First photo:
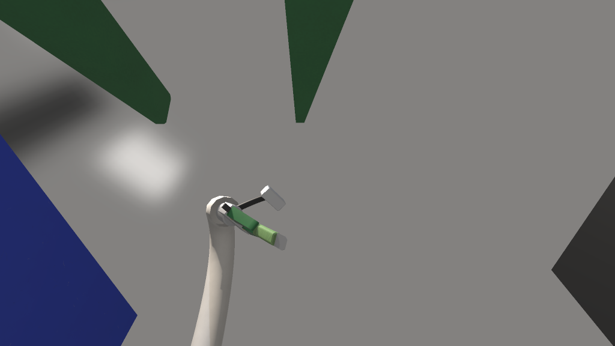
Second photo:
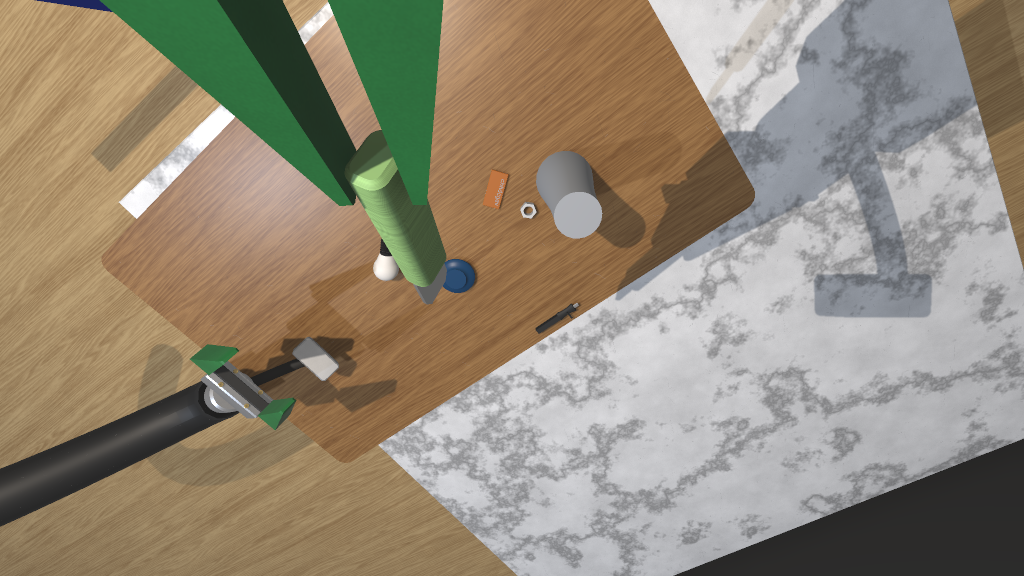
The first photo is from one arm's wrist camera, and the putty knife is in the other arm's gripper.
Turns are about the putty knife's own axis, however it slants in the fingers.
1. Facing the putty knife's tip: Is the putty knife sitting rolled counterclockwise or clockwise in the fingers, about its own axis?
Counterclockwise
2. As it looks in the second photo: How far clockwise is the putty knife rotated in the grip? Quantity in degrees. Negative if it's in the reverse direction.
27
